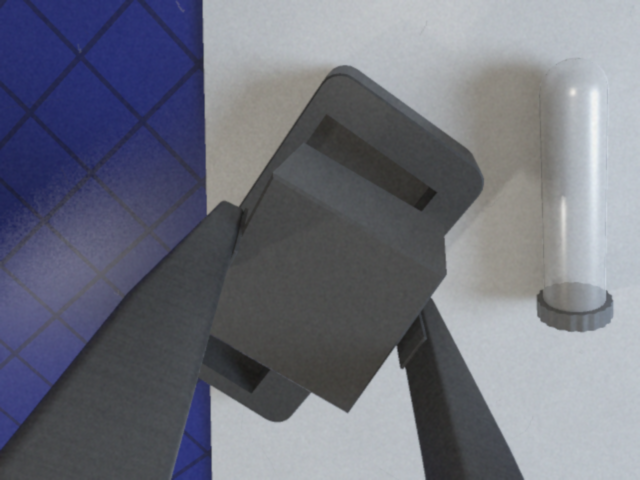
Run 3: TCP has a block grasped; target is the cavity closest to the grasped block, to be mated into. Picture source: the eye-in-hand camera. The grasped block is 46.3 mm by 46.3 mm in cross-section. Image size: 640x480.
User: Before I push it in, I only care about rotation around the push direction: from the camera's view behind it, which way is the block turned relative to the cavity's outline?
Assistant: Counterclockwise
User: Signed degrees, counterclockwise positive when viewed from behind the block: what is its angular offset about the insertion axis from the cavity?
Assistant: +6
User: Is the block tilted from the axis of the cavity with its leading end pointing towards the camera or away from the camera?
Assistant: Away
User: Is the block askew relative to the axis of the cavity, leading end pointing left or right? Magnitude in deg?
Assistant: 4° right
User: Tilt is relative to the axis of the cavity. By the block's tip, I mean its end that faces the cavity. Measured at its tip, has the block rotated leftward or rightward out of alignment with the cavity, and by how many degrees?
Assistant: Rightward, 4°
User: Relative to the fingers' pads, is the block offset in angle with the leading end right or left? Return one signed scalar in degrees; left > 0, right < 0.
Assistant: -12
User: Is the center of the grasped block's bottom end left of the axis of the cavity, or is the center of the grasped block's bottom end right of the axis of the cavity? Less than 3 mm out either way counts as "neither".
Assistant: neither
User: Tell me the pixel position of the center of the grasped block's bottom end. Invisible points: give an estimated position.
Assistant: (335, 247)
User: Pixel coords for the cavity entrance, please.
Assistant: (343, 206)
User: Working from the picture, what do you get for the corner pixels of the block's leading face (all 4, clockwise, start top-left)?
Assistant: (305, 145), (439, 224), (361, 339), (238, 268)
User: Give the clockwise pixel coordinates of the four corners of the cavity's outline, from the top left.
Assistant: (326, 113), (437, 192), (358, 288), (253, 219)
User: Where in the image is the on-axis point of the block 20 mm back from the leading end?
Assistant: (324, 273)
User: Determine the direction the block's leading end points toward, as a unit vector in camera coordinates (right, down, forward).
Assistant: [0.17, -0.33, 0.93]
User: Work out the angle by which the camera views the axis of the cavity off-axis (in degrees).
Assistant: 19
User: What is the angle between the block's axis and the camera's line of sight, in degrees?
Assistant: 22
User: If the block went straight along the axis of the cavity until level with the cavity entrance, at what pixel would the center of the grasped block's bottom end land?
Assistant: (344, 204)
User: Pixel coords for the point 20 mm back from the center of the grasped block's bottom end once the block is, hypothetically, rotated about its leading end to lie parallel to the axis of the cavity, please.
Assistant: (328, 276)
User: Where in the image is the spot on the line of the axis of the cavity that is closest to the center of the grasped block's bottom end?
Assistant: (334, 248)
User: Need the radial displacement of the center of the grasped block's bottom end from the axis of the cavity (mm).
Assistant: 0.5
